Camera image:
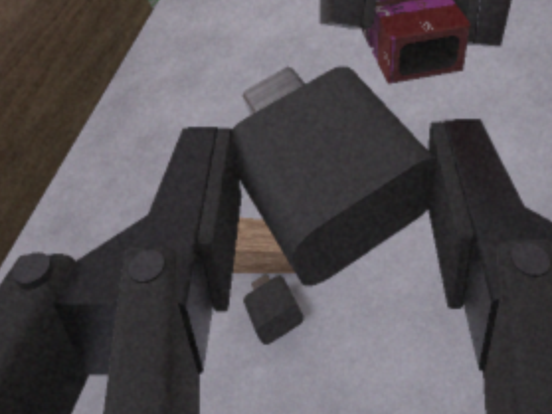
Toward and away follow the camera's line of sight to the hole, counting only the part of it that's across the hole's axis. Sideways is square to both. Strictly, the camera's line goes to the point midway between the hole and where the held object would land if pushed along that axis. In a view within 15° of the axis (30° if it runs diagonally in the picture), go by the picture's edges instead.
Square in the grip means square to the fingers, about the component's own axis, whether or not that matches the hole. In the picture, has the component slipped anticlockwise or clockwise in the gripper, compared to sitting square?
anticlockwise
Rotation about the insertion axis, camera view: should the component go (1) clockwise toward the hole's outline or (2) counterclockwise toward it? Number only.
1
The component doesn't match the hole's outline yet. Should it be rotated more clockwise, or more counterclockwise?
It should be rotated more clockwise.
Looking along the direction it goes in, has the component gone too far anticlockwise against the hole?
Yes
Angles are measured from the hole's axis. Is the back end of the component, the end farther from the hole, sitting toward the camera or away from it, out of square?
Away from it
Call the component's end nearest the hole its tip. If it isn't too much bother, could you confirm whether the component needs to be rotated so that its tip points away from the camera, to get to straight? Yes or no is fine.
Yes
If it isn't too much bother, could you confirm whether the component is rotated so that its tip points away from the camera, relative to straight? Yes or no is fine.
No
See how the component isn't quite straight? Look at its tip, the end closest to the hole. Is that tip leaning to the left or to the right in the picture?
Left
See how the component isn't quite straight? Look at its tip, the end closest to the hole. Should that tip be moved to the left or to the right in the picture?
Right
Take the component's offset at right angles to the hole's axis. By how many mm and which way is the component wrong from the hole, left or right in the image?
32 mm left
